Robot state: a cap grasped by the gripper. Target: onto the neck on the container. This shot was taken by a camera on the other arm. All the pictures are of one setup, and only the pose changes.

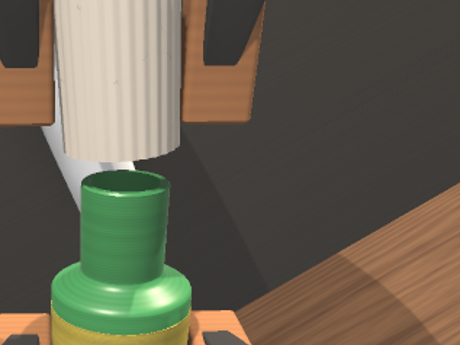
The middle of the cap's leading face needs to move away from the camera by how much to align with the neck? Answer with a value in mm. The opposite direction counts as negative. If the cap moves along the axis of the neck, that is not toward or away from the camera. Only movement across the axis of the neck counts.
-1.8
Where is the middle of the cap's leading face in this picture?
[121, 146]
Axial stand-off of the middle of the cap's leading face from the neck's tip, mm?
5.2 mm

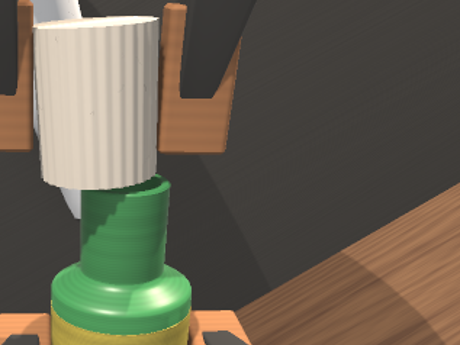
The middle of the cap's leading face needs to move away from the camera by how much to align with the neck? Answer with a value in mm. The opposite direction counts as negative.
-0.5
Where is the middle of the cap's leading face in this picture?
[98, 172]
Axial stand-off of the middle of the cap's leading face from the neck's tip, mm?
1.2 mm

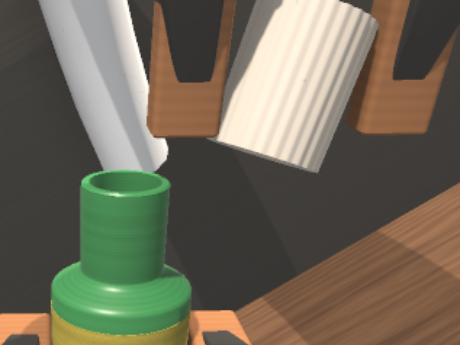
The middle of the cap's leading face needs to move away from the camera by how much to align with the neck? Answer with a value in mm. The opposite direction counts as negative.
-7.1
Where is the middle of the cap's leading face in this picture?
[261, 155]
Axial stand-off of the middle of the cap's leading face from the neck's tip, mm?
3.4 mm

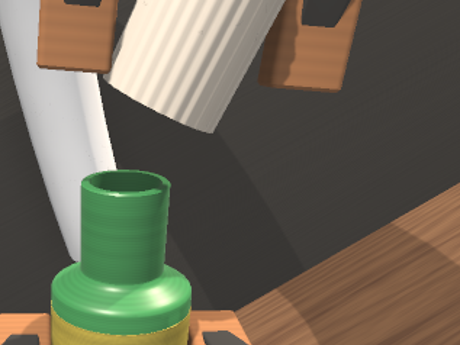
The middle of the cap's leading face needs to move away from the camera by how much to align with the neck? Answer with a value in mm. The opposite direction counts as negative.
0.9
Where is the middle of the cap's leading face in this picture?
[158, 104]
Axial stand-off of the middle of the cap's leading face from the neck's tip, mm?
12.3 mm

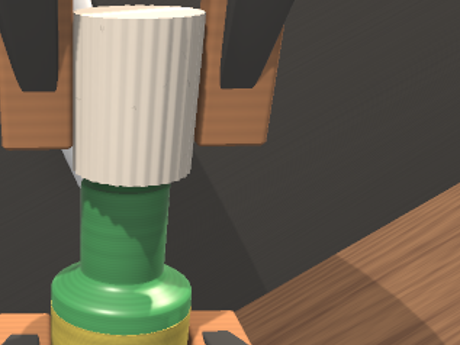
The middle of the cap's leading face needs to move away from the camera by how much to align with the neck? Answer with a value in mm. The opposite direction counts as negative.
1.5
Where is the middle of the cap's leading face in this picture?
[131, 167]
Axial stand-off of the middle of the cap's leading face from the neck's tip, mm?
2.7 mm

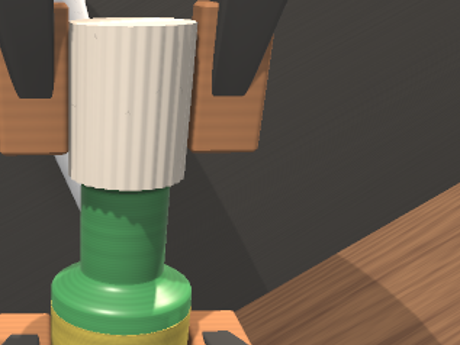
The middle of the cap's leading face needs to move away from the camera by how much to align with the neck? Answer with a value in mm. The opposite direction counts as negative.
0.0
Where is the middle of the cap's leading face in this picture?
[125, 173]
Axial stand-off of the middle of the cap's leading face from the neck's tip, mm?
1.2 mm

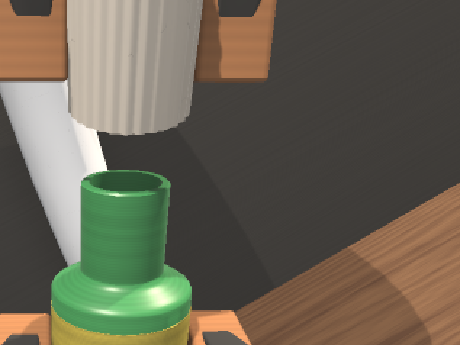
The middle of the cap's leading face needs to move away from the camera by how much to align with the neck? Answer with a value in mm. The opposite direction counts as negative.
0.0
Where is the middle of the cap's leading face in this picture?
[128, 107]
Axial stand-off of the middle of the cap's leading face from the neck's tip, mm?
11.6 mm

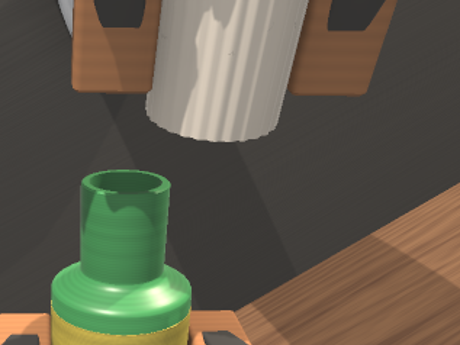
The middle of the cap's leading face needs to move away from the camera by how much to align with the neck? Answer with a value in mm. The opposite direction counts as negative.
6.3
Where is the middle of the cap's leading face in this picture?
[210, 113]
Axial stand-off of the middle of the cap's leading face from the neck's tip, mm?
12.1 mm
